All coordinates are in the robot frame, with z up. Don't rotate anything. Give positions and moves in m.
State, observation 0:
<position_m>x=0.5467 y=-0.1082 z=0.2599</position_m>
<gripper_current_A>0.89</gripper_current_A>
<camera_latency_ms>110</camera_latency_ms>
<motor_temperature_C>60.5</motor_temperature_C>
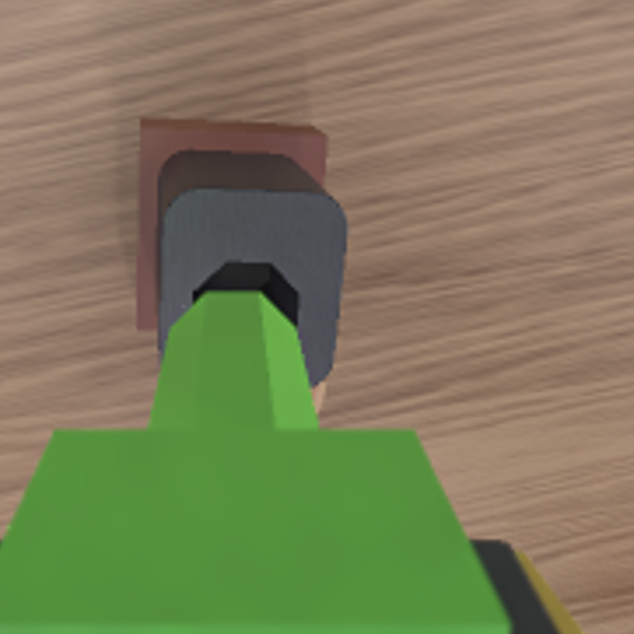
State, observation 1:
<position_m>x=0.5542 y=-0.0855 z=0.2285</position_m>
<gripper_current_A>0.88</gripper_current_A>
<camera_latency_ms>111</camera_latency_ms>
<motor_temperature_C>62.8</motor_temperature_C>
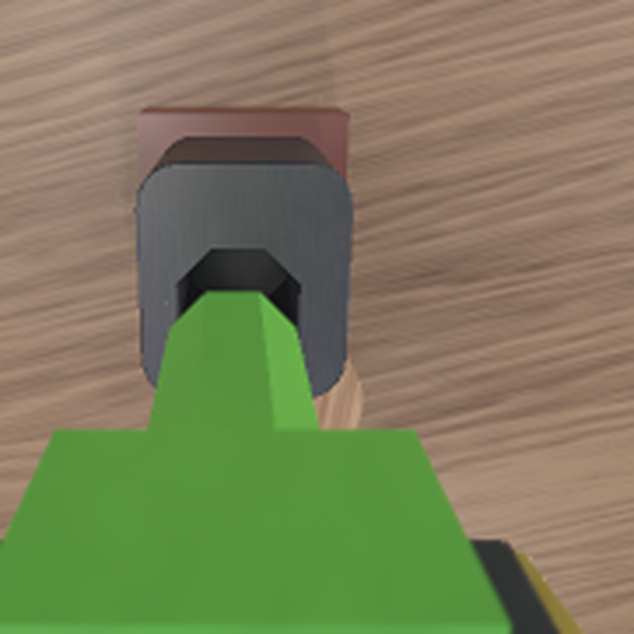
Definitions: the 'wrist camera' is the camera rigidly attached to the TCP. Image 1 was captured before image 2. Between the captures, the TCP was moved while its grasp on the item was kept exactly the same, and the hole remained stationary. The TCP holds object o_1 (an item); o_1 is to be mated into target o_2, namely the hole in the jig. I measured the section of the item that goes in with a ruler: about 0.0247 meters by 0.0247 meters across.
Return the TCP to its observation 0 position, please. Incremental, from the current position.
x=-0.0075 y=-0.0227 z=0.0314
